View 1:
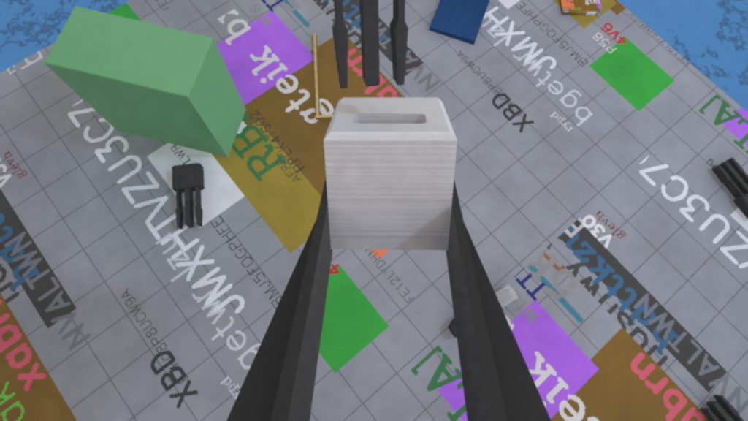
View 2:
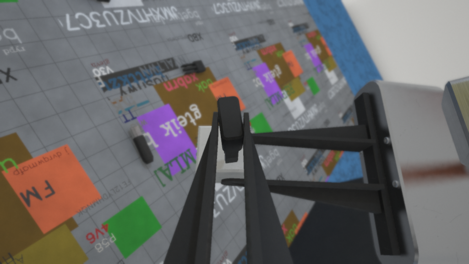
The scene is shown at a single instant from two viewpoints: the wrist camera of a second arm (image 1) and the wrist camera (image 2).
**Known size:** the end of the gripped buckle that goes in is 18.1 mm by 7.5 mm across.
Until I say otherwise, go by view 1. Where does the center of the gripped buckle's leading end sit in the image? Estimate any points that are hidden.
(371, 82)
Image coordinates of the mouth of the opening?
(389, 118)
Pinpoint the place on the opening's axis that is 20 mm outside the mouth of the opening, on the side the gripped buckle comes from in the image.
(390, 38)
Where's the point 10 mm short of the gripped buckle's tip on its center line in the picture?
(369, 42)
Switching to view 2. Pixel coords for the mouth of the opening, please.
(231, 147)
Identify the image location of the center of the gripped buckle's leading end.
(229, 150)
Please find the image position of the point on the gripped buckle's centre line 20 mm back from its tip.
(229, 139)
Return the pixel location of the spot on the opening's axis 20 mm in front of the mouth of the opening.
(230, 136)
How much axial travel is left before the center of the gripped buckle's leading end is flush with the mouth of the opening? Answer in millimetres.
9 mm
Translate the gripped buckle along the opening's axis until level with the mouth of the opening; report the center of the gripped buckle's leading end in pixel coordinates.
(230, 154)
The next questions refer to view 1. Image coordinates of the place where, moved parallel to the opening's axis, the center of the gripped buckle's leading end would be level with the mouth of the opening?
(371, 117)
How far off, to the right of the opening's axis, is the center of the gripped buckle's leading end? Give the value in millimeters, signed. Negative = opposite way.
-5
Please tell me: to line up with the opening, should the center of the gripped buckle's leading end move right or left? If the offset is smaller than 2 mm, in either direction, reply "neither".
right
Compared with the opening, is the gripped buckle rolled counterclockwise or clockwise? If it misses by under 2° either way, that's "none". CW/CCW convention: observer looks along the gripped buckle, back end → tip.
counterclockwise
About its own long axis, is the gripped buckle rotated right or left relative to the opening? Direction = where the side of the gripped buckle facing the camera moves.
right
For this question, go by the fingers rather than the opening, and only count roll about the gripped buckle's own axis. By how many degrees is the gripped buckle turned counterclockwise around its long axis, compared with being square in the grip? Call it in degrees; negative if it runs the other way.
+9
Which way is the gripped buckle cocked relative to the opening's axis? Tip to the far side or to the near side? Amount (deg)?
far side, 3°
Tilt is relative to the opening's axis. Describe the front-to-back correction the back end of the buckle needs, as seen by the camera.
Leaning away from the camera
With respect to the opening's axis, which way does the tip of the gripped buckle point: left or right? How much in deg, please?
right, 1°
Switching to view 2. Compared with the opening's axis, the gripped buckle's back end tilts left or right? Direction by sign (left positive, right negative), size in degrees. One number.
-3
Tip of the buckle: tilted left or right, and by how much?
Left by 3°
